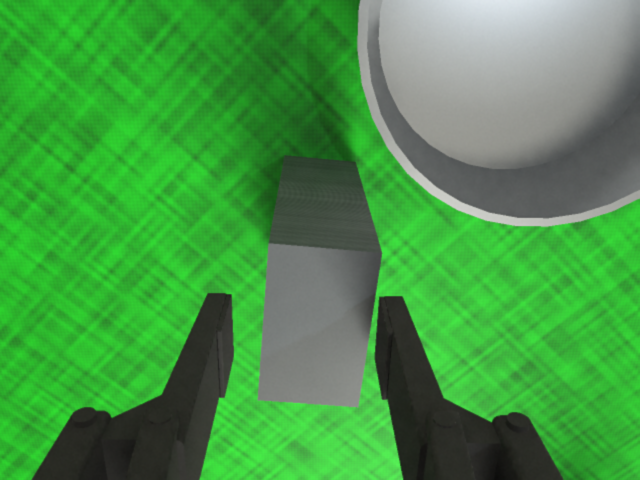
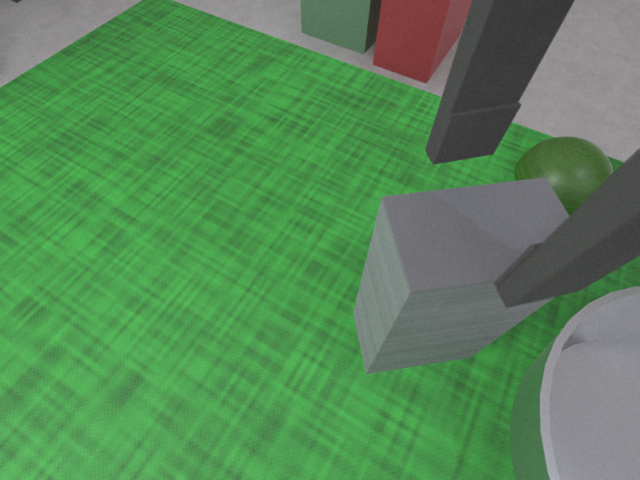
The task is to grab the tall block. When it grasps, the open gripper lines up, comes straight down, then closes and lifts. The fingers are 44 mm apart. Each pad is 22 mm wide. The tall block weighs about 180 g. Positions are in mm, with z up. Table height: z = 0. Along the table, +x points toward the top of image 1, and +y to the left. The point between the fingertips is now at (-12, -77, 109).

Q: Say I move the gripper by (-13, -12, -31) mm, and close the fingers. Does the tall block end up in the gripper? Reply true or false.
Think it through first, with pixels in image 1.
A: Open fingertips: (279, 310) and (398, 312)
Their height above the table: 78 mm
Way in: a finger hits the tall block at (271, 383).
Answer: false

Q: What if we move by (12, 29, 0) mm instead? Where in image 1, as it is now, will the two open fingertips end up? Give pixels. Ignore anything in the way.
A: (132, 291) and (280, 294)

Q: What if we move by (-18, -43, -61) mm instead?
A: (355, 284) and (459, 286)

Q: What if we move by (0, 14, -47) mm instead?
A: (211, 261) and (326, 263)

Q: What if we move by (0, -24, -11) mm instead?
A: (312, 307) and (447, 309)
